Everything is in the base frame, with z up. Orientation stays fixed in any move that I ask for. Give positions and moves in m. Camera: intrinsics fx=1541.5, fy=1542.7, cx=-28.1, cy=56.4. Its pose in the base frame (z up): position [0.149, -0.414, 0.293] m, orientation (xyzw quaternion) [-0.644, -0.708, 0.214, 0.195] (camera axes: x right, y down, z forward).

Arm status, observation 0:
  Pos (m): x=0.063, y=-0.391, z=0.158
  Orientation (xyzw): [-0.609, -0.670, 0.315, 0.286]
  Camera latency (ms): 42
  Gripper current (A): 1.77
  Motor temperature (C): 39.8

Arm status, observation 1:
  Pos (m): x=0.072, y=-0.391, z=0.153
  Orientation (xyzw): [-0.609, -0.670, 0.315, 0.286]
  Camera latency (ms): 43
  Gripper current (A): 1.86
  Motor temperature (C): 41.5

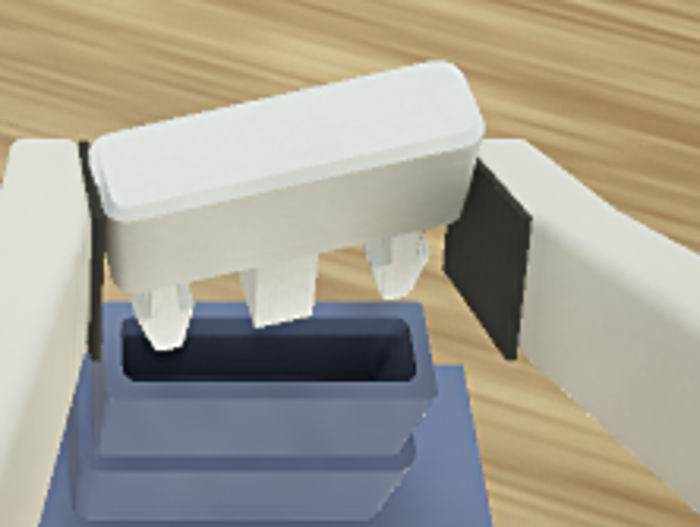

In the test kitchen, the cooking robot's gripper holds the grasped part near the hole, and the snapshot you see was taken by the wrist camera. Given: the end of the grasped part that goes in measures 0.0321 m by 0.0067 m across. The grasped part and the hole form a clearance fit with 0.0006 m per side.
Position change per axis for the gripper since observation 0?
x=0.009, y=0.000, z=-0.005
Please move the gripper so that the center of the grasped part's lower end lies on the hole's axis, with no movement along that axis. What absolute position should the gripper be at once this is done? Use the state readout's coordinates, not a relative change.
x=0.075, y=-0.391, z=0.153
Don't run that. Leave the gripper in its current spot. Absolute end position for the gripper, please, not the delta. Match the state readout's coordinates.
x=0.072, y=-0.391, z=0.153
